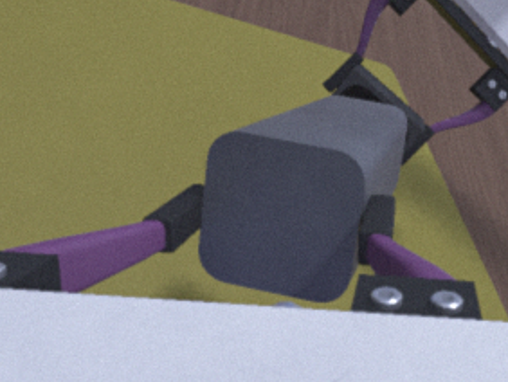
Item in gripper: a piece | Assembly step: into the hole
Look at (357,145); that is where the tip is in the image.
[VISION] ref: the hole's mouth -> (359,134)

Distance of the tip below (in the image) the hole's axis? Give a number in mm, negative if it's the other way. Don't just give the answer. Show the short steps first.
Tip at (357,145), hole at (359,134)
Gap along the axis ≈ 52.1 mm
Pushed straight in, it lands at (368,123)
Its miss has a component of 10.5 px toward the top of the picture
Scale that way ≈ 1.95 px/mm
Offset = 10.5 / 1.95 = 5.4 mm
Answer: -5.4
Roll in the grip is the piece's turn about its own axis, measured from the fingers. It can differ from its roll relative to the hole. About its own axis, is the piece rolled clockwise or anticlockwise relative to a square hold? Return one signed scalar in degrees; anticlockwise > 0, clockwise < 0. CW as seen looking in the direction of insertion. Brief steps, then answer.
Across its tip, its midline runs from (313,137) to (402,154)
Square in the fingers, that would run from (312,142) to (403,148)
So it's rolled about 7° clockwise
Answer: -7
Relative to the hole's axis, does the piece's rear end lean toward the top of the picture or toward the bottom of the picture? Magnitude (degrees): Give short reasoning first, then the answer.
Tip at (357,145)
50 mm back along its center line: (328,173)
If it were straight, that would be at (340,178)
The difference has a component of 5.3 px toward the top of the picture
At about 3.01 px/mm, that's 5.3 / 3.01 = 1.8 mm
Its rear end leans asin(1.8 / 50) = 2° that way, so its tip points toward the bottom of the picture
Answer: Up, 2°
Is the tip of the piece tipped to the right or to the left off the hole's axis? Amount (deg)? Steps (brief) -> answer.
Tip at (357,145)
50 mm back along its center line: (328,173)
If it were straight, that would be at (340,178)
The difference has a component of 12.4 px to the left
At about 3.1 px/mm, that's 12.4 / 3.1 = 4.0 mm
Its rear end leans asin(4.0 / 50) = 5° that way, so its tip points to the right
Answer: Right, 5°
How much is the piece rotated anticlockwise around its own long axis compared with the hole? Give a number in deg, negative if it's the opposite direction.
32
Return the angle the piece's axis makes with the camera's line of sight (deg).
15°
